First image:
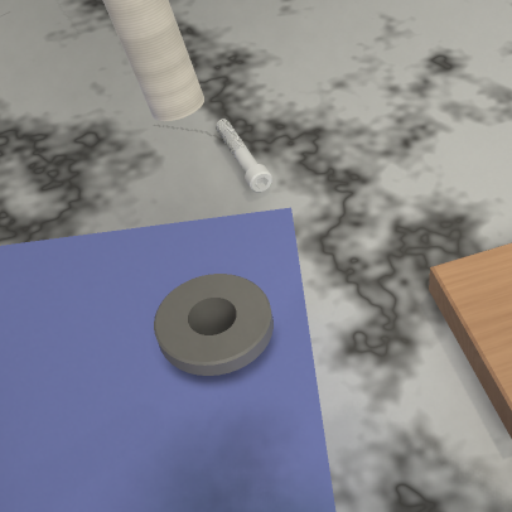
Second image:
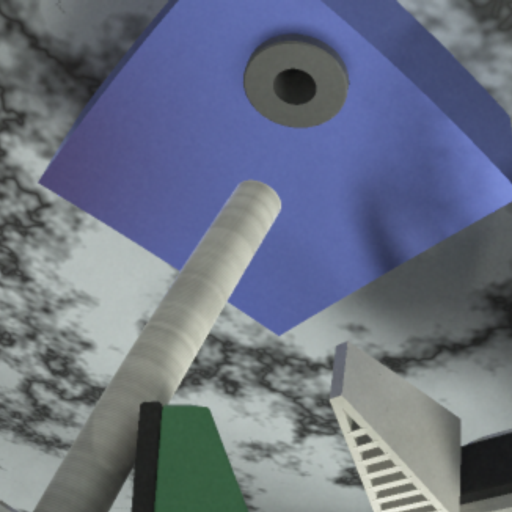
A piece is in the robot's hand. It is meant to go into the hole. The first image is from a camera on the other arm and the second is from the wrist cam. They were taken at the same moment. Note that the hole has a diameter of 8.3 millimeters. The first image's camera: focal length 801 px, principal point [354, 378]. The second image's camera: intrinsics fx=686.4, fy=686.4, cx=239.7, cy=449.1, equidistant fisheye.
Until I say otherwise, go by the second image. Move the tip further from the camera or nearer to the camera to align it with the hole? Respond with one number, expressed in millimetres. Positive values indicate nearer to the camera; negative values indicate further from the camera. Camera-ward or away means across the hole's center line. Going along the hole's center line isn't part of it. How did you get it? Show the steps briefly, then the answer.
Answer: The second image: tip at [257, 199], hole at [294, 87]
The first image: tip at [178, 106], hole at [212, 316]
Let g be the gap along the axis, d the offset away from the second image's camera, and s the offset to the right in the second image
s ≈ -0.9 mm
In the second image it looks 17.3 mm out along the axis: 0.52 g + 0.85 d + 0.01 s = 17.3
In the first image it looks 27.3 mm out along the axis: 0.65 g - 0.24 d - 0.72 s = 27.3
Solving: g = 39.6 mm, d = -3.9 mm
Final answer: -3.9

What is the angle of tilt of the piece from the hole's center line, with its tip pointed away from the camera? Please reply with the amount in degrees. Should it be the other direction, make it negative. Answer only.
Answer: -3

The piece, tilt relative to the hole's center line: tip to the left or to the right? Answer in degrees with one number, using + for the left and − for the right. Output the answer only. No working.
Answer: -12

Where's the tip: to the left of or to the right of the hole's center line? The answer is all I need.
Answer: left
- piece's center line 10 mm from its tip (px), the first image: [148, 31]
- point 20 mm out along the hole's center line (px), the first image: [187, 230]
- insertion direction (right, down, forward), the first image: [0.04, 0.57, 0.82]
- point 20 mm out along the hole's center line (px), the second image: [278, 145]
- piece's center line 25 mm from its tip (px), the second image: [180, 323]
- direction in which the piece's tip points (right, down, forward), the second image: [0.40, -0.81, 0.43]
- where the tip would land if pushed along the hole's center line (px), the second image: [294, 69]
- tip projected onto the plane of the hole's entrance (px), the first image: [228, 301]
